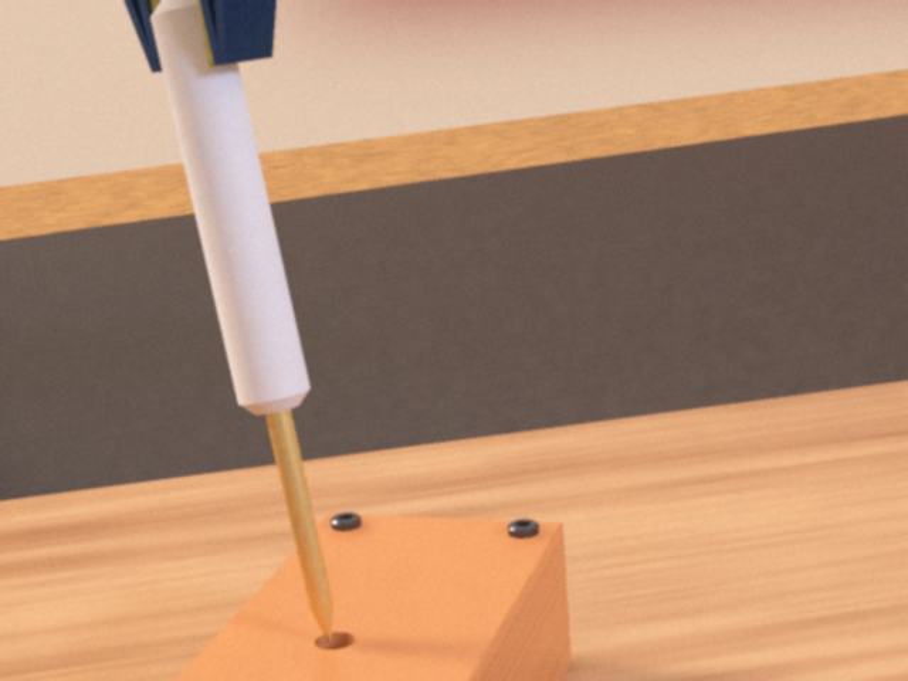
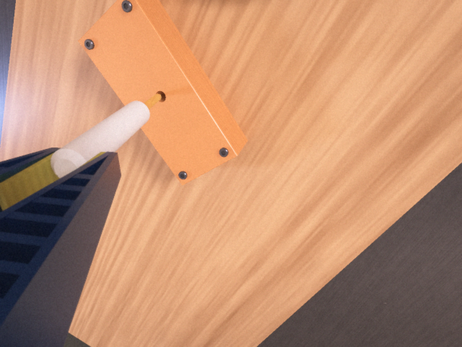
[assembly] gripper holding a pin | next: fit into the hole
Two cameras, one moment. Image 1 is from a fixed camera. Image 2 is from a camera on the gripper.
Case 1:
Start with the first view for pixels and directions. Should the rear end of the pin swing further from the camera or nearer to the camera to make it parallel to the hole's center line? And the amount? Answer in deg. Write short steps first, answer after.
If it were straight, the pin would be seen about 65° from end-on
It's seen about 75° from end-on
Its rear end leans 75 - 65 = 10° further from the camera, so its tip points nearer to the camera
Answer: Nearer, 10 deg
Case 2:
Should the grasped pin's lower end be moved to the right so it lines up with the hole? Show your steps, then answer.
Tip at (329, 641), hole at (335, 640)
Gap along the axis ≈ 0.2 mm
Pushed straight in, it lands at (329, 642)
Its miss has a component of 5.6 px to the left
Scale that way ≈ 6.83 px/mm
Offset = 5.6 / 6.83 = 0.8 mm
Answer: Yes
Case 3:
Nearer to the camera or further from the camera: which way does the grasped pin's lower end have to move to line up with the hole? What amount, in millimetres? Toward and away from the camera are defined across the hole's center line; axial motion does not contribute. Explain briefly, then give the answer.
The first view: tip at (329, 641), hole at (335, 640)
The second view: tip at (160, 95), hole at (160, 96)
Let g be the gap along the axis, d the offset away from the first view's camera, and s the offset to the right in the first view
s ≈ -0.8 mm
In the first view it looks 0.0 mm out along the axis: 0.91 g + 0.42 d = 0.0
In the second view it looks -0.8 mm across the axis (down is positive): 0.84 d + 0.54 s = -0.8
Solving: g = 0.2 mm, d = -0.4 mm
Answer: Further, 0.4 mm
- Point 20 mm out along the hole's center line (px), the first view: (322, 513)
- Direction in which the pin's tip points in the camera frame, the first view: [0.21, 0.97, 0.11]
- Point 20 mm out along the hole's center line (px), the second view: (141, 105)
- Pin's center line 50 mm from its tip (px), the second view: (127, 121)
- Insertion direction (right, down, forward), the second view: [0.27, -0.43, 0.86]
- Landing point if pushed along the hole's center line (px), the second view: (160, 94)
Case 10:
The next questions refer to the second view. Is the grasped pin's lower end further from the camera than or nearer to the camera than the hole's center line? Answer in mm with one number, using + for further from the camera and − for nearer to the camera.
-0.5
